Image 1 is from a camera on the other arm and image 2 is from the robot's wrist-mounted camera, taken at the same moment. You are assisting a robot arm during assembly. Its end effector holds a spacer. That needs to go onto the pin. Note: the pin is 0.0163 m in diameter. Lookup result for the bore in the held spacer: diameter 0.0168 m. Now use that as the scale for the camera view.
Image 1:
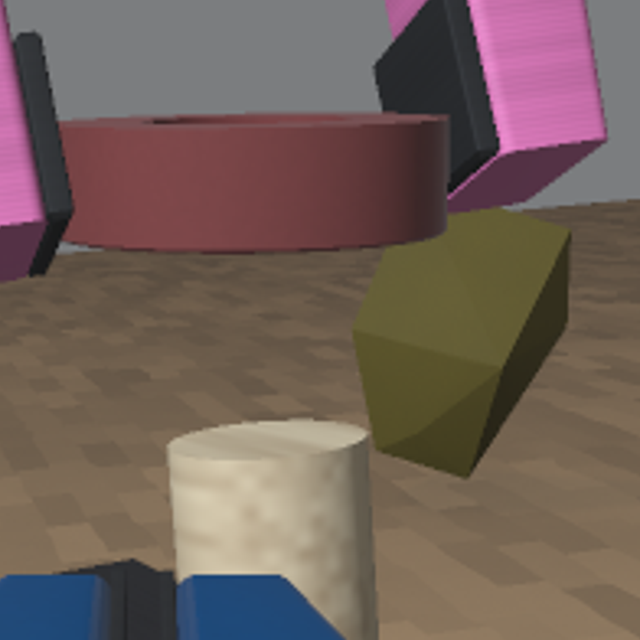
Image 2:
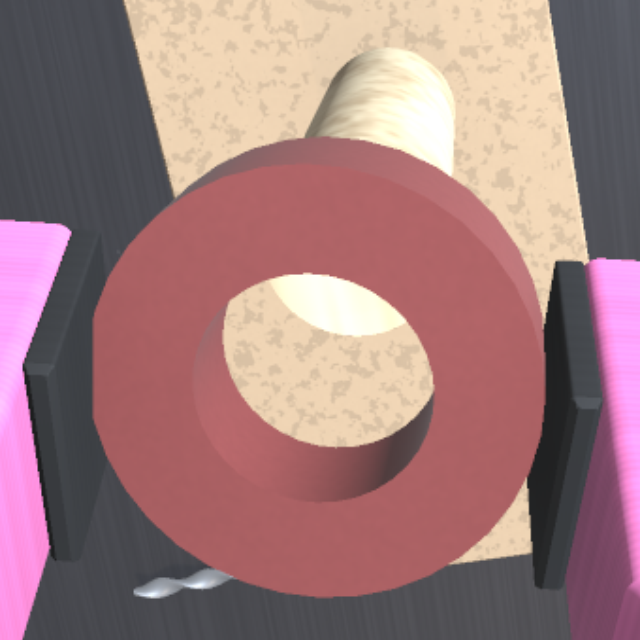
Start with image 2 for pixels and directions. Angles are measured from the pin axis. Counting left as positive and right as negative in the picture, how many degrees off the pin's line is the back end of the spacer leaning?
4°
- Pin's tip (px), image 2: [354, 248]
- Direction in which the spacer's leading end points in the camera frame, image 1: [0.02, 0.98, 0.21]
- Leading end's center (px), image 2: [332, 344]
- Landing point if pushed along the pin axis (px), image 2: [352, 267]
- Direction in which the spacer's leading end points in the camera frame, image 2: [0.10, -0.28, 0.96]
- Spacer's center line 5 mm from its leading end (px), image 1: [247, 170]
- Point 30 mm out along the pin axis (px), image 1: [240, 63]
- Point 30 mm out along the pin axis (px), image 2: [314, 402]
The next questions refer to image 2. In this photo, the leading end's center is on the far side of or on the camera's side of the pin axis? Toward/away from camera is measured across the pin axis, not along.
Far side
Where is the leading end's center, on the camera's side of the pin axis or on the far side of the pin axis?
Far side
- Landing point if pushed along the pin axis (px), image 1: [262, 435]
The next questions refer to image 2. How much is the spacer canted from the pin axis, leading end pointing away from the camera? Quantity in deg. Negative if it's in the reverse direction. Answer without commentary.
2
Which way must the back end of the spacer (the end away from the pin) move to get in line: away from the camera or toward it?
Away from the camera
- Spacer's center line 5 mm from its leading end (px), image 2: [321, 369]
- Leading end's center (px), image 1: [247, 232]
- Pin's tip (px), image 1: [266, 439]
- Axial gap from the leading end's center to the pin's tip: 0.0167 m
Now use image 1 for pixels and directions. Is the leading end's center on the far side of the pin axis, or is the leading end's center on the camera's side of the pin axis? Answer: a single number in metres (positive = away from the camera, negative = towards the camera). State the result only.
0.0017
